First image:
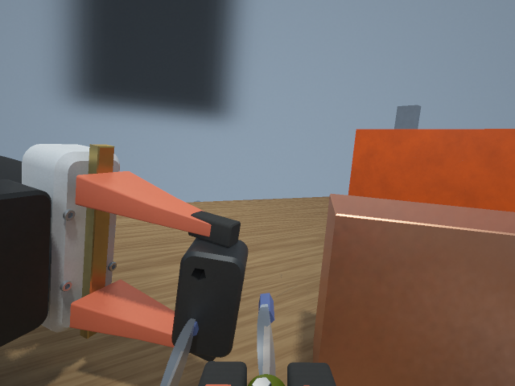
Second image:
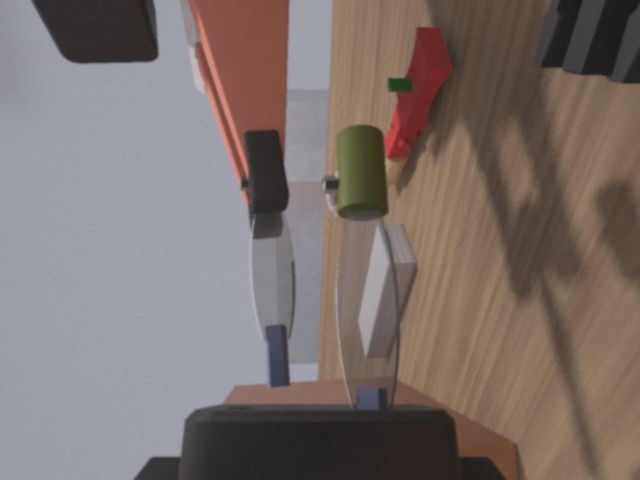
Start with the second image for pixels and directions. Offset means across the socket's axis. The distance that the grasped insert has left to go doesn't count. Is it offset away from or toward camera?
Away
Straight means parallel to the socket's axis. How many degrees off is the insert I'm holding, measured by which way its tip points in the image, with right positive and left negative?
5°
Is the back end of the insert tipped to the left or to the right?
left
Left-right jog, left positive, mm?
6.6 mm
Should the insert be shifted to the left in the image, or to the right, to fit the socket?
It should be shifted to the left.
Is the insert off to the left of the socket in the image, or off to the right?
It's off to the right.
